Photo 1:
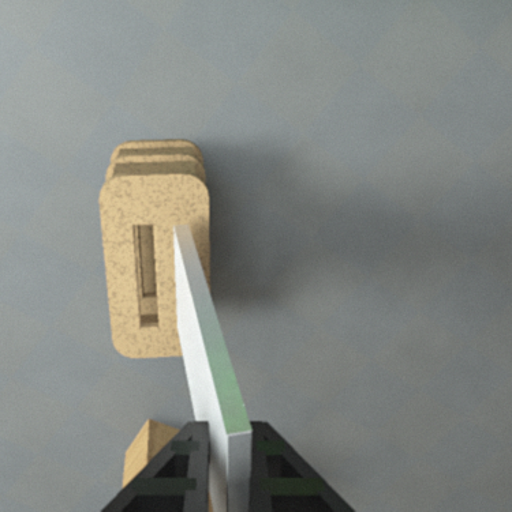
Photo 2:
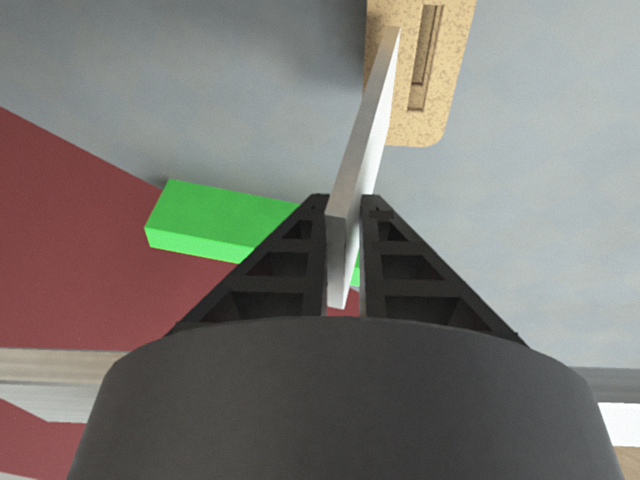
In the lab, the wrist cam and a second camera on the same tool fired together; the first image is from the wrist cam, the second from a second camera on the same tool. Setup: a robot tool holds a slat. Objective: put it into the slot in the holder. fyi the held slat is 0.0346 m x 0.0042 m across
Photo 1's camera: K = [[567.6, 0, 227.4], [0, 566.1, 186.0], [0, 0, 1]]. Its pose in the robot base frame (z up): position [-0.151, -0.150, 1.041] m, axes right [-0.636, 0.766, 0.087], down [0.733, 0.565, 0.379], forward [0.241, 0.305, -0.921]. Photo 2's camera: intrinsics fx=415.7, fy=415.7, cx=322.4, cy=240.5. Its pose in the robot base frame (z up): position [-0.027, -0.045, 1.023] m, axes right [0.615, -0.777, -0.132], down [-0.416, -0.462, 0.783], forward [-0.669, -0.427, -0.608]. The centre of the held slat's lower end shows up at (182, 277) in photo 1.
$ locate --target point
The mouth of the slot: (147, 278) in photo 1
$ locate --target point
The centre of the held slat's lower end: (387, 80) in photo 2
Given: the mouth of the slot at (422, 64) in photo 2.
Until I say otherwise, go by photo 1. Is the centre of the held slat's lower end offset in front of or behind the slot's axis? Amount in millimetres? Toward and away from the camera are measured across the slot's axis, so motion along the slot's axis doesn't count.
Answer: In front, 4 mm
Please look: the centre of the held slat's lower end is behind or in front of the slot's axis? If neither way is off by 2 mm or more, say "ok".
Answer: In front
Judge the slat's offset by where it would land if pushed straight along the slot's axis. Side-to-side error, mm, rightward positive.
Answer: 11 mm
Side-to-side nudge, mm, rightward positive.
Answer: -11 mm
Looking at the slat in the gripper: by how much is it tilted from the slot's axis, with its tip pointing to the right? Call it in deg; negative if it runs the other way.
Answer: -6.4
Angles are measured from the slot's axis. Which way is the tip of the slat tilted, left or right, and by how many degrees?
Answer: Left, 6.4 degrees
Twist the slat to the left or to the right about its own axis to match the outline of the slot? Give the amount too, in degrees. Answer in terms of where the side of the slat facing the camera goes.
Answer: Left, 0.1°
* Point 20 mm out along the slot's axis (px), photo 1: (143, 317)
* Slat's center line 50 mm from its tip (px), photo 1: (212, 398)
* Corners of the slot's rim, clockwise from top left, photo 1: (133, 225), (153, 225), (159, 327), (141, 328)
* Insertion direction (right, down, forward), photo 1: [-0.09, -0.38, 0.92]
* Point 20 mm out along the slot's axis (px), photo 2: (423, 99)
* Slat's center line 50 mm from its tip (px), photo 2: (358, 184)
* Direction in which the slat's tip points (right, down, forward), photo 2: [0.24, -0.77, 0.60]
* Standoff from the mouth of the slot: 5 mm
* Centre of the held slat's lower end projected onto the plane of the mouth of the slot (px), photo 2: (388, 71)
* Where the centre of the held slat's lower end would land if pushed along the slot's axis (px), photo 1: (182, 268)
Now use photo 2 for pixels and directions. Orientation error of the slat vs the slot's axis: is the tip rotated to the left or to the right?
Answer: Right
